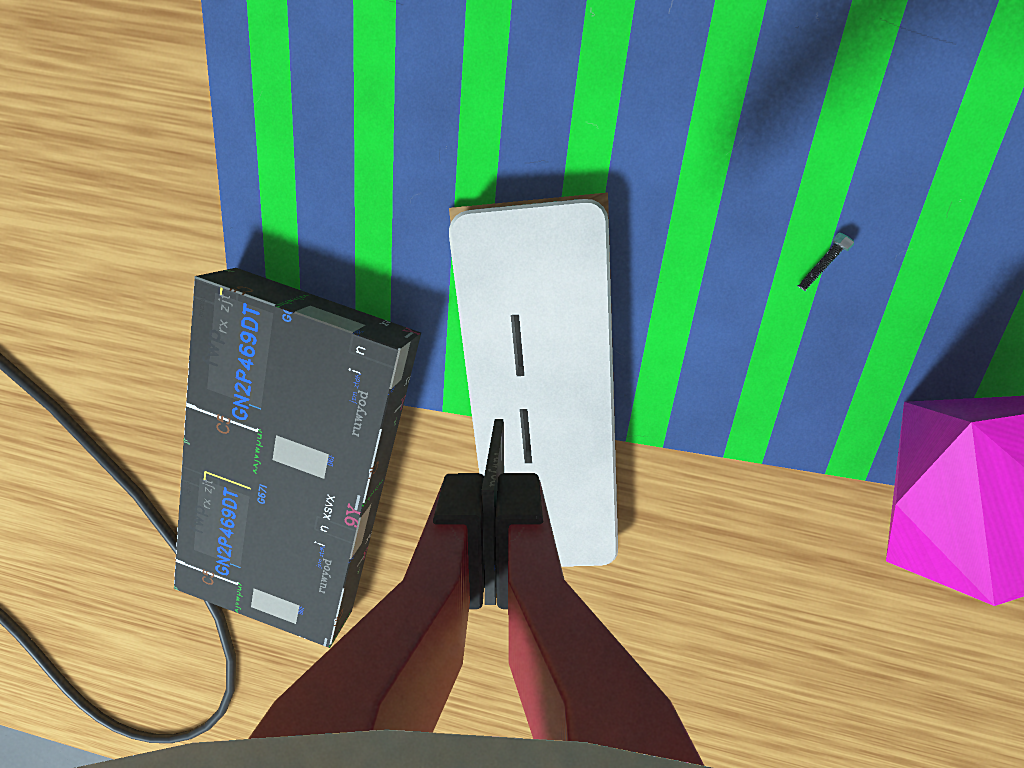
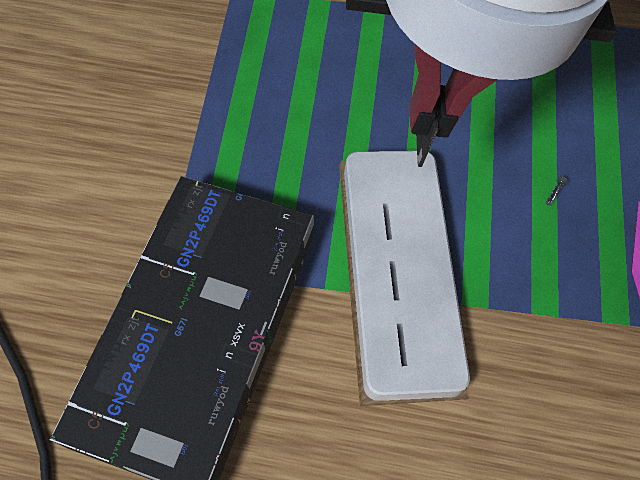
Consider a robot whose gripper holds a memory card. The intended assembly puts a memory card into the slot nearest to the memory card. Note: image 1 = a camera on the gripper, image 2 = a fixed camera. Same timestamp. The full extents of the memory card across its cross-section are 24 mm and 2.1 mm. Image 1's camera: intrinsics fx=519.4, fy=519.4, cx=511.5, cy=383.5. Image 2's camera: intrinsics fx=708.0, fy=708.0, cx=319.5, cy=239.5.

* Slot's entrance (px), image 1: (517, 346)
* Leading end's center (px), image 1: (499, 466)
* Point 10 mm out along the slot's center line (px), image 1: (515, 353)
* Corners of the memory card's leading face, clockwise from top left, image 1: (494, 418), (503, 418), (504, 510), (496, 510)
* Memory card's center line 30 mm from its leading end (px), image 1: (489, 543)
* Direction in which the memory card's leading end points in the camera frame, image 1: [0.04, -0.32, 0.95]
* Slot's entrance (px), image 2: (387, 221)
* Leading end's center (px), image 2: (418, 147)
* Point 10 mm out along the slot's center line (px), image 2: (390, 213)
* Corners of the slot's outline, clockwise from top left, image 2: (382, 203), (387, 203), (392, 239), (386, 239)
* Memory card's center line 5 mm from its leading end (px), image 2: (421, 141)
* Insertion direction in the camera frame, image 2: [-0.07, 0.44, 0.90]
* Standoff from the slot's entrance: 89.5 mm
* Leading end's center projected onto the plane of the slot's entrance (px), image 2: (390, 227)
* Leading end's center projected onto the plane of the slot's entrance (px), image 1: (521, 356)
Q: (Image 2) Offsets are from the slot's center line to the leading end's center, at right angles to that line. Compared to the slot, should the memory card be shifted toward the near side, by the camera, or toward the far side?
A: Toward the far side, 3.5 mm.
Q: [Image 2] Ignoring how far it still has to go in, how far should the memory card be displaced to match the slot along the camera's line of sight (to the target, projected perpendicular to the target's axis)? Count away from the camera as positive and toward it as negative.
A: +3.5 mm
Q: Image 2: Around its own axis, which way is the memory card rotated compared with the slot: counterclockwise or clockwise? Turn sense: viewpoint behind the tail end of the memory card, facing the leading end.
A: Clockwise
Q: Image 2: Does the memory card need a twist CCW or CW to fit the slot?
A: It needs a 5° twist CCW.
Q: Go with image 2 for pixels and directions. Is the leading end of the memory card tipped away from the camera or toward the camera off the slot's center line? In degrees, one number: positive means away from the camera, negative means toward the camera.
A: -2
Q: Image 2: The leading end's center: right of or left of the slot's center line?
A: Right
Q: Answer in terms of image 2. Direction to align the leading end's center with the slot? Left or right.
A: Left
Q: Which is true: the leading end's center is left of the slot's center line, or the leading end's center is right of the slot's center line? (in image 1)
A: Right
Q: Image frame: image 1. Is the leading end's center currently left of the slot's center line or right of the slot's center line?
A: Right
